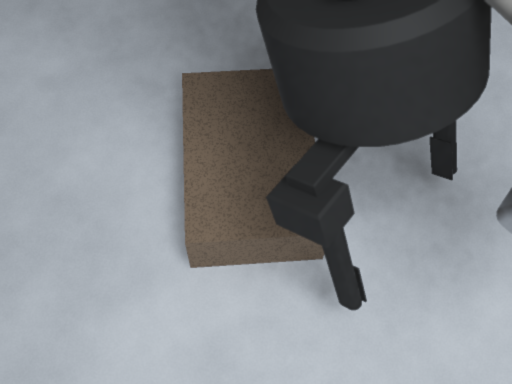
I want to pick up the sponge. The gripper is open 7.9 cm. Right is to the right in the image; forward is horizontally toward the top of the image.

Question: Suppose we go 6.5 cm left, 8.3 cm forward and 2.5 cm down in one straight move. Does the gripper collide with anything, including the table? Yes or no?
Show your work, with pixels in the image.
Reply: Path of the gripper's tip: (401, 233) to (262, 123)
Height above the table: 3.0 cm to 0.4 cm
After 3.3 cm, a finger hits the sponge at (295, 235).
Answer: Yes
